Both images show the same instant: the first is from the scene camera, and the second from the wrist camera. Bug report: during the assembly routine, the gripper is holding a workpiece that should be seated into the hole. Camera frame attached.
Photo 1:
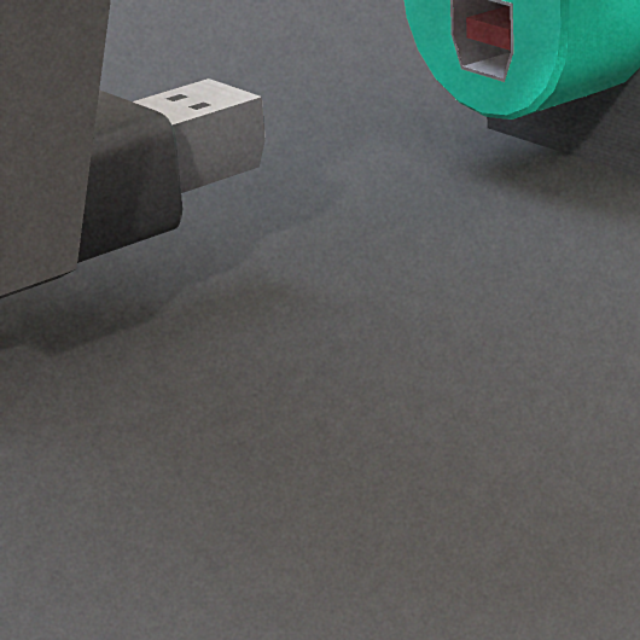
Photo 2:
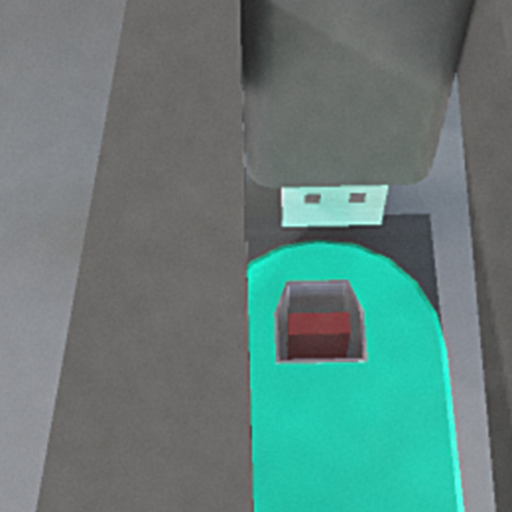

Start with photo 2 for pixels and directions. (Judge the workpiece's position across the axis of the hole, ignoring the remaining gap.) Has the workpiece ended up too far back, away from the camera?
Yes
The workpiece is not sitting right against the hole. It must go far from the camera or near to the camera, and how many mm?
Near to the camera, by 1.7 mm.
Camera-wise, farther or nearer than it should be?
Farther
